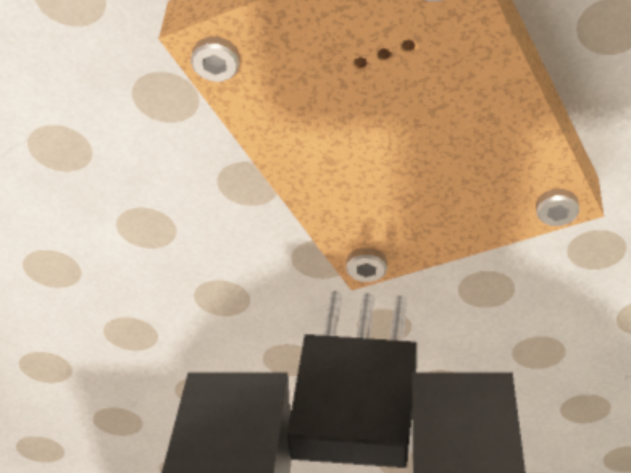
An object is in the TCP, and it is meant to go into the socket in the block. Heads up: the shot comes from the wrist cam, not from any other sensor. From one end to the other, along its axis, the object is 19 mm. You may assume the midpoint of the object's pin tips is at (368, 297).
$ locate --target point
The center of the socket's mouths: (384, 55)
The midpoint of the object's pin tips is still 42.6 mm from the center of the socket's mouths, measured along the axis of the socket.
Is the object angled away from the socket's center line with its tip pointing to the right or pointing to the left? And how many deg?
Right, 4°
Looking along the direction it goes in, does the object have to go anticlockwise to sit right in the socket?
Yes
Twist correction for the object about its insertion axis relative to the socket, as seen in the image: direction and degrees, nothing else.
counterclockwise 25°
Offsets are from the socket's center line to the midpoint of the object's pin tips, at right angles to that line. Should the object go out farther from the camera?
Yes
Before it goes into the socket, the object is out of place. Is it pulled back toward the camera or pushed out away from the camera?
Pulled back
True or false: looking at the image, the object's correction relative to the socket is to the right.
True
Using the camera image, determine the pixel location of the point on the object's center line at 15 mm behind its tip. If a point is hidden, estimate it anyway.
(352, 415)
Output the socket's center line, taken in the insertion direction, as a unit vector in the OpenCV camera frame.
[0.01, -0.73, 0.68]
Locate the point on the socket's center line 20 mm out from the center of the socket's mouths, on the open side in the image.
(380, 160)
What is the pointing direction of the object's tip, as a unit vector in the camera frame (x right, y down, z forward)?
[0.08, -0.73, 0.67]
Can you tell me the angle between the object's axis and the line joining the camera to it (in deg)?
51°
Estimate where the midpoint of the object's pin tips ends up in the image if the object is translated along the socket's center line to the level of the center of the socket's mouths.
(380, 46)
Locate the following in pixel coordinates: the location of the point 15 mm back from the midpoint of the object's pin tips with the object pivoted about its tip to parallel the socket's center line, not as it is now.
(363, 414)
